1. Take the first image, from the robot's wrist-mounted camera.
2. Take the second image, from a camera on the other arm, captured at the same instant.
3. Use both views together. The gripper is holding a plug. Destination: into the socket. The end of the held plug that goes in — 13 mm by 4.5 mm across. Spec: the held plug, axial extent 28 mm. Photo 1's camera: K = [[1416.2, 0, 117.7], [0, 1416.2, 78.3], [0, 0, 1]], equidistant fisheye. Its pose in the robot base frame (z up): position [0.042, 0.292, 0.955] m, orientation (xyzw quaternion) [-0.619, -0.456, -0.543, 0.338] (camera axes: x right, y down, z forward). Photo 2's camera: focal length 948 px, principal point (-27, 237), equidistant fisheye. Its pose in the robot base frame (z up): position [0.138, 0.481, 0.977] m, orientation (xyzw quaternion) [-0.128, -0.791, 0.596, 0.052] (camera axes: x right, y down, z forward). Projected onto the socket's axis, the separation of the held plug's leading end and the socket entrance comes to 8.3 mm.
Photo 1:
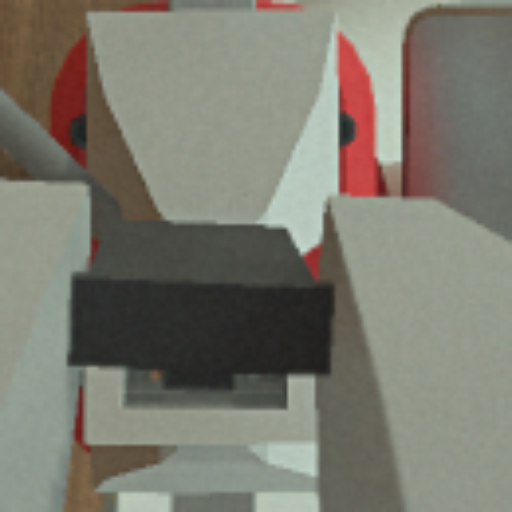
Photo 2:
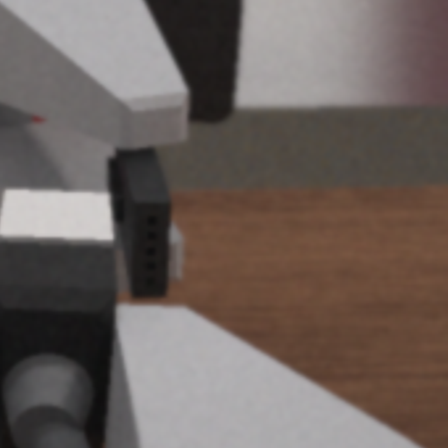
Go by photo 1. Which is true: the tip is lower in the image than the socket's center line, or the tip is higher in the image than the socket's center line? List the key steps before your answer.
Tip at (196, 252), socket at (204, 379)
Gap along the axis ≈ 8.3 mm
Pushed straight in, it lands at (197, 239)
Its miss has a component of 139.9 px toward the top of the picture
Scale that way ≈ 12.24 px/mm
Offset = 139.9 / 12.24 = 11.4 mm
So: Higher
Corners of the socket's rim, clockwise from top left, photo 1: (119, 349), (287, 348), (287, 408), (120, 409)
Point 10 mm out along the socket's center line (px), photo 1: (203, 407)
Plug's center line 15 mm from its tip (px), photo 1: (198, 287)
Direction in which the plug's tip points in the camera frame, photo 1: [0.04, -0.03, 1.00]
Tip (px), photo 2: (151, 251)
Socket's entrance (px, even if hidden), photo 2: (53, 274)
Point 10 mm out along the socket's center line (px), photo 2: (55, 237)
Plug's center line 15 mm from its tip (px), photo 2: (139, 202)
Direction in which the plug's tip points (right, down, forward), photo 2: [-0.07, 0.42, -0.91]
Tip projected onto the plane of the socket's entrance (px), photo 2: (156, 282)

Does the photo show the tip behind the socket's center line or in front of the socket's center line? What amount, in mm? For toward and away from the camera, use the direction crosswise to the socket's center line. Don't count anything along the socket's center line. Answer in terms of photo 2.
Behind, 1.9 mm

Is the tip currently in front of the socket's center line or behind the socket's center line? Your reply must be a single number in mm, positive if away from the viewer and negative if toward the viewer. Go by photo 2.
1.9
